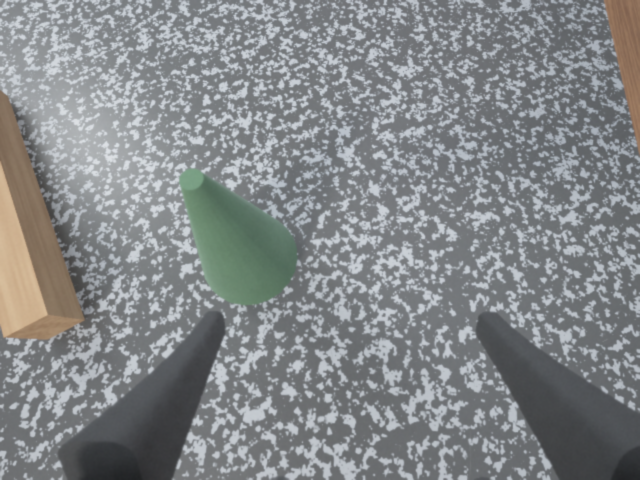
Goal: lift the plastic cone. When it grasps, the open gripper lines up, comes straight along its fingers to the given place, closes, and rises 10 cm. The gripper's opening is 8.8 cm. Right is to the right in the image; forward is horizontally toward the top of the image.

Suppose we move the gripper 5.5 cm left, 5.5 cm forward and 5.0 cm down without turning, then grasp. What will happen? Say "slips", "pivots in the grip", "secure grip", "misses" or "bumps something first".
secure grip

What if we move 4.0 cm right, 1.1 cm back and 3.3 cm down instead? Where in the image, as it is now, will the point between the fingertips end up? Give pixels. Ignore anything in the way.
[437, 354]

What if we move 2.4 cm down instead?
[345, 327]

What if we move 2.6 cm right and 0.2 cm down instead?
[422, 323]

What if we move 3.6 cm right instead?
[452, 323]

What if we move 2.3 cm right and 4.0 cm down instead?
[392, 330]

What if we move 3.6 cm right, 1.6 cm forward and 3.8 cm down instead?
[420, 296]

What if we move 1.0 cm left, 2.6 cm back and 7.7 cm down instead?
[322, 383]

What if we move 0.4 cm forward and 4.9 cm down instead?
[342, 322]
